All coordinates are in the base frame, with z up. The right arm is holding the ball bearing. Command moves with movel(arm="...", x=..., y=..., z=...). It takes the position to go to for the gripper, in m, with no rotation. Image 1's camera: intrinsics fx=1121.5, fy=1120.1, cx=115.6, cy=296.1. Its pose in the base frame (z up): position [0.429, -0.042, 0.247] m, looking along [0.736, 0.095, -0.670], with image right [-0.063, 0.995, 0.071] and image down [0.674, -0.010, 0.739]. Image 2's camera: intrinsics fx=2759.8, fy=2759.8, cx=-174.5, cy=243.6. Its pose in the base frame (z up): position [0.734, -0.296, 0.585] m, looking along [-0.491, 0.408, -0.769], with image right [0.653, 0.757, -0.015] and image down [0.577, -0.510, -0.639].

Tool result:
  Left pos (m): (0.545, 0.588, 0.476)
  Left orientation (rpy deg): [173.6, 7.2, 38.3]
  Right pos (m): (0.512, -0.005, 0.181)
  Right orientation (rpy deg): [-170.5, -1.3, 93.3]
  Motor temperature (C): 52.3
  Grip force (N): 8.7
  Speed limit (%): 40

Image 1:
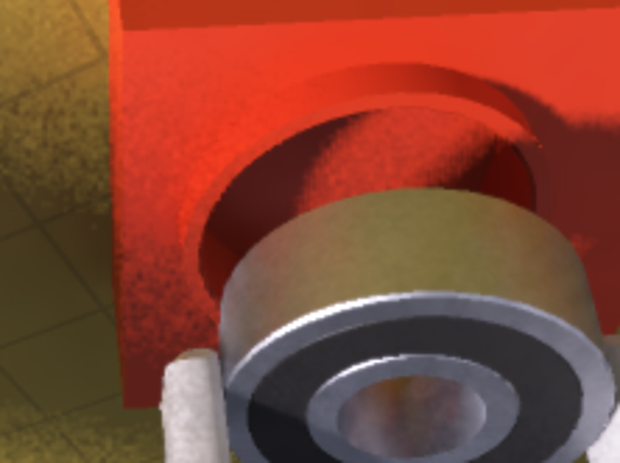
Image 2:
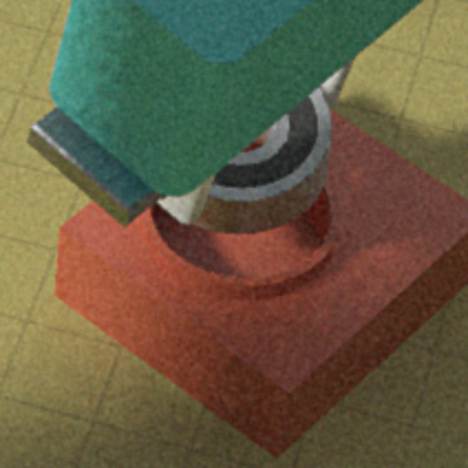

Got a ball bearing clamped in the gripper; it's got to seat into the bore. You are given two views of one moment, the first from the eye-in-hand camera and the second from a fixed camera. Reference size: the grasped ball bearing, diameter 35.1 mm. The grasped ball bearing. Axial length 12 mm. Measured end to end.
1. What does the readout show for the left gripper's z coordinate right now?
0.476 m
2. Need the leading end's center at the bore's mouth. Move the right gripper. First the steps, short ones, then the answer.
Now at (0.512, -0.005, 0.181)
Move by (0.002, 0.000, -0.013)
x: 0.512 + 0.002 = 0.514
y: -0.005 + 0.000 = -0.005
z: 0.181 - 0.013 = 0.168
Answer: movel(arm="right", x=0.514, y=-0.005, z=0.168)
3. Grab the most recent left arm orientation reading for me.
[173.6, 7.2, 38.3]
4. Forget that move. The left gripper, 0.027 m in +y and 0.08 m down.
movel(arm="left", x=0.545, y=0.615, z=0.396)
